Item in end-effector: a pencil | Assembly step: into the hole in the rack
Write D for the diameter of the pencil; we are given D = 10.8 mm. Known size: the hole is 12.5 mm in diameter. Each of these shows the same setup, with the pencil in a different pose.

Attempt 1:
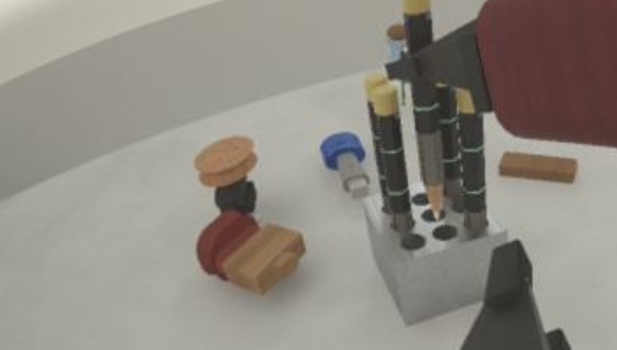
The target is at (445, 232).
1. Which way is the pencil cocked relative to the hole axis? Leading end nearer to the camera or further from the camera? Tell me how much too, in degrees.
Nearer, 1°
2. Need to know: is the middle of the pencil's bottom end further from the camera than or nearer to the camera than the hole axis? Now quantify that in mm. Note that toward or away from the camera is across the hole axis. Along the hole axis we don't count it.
Nearer, 1.6 mm
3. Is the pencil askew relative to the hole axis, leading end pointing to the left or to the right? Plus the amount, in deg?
0°
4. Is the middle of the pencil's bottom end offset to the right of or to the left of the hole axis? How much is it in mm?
Left, 2.9 mm
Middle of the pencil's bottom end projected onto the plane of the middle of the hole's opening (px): (439, 235)

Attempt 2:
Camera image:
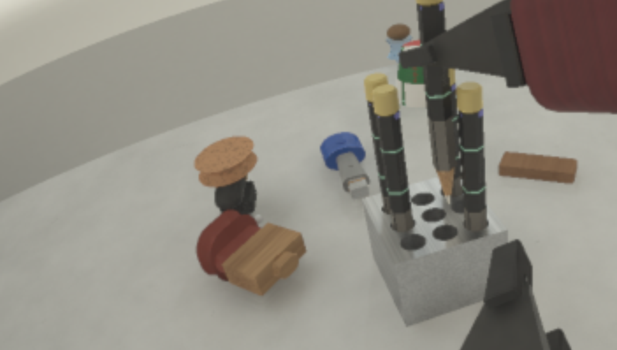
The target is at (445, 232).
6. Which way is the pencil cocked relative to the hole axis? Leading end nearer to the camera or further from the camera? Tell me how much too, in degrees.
Further, 2°
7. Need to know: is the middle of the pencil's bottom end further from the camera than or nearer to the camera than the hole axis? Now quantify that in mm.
Further, 8.2 mm
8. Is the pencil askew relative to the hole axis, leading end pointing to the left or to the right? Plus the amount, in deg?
Right, 1°
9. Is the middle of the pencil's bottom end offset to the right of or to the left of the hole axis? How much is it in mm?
Right, 3.0 mm
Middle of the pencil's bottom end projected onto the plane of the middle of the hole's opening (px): (450, 221)

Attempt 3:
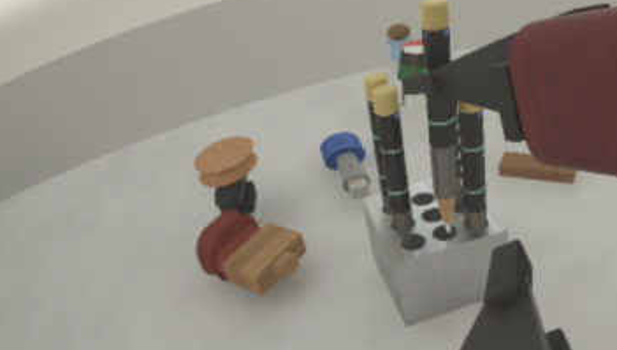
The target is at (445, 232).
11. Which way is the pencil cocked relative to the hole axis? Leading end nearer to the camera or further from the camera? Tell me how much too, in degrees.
Nearer, 1°
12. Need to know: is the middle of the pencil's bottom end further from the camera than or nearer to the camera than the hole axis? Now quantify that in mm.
Nearer, 3.0 mm
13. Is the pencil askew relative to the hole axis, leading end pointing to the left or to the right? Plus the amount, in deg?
Left, 1°
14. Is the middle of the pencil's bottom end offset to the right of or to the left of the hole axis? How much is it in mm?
Right, 1.5 mm
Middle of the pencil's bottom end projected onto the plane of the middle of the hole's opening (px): (448, 236)

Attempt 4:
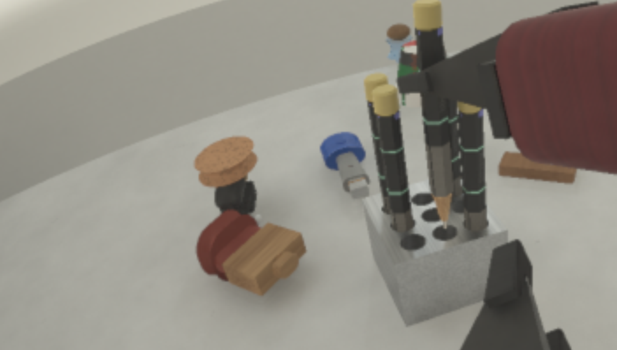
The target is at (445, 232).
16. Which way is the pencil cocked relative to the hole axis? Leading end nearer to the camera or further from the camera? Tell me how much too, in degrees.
0°
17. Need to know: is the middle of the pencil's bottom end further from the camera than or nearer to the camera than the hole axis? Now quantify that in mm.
Nearer, 0.1 mm
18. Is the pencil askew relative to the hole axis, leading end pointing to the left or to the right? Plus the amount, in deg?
0°
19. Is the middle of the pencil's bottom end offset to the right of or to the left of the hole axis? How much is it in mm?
Right, 0.3 mm
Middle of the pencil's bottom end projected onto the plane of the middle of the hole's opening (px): (445, 232)
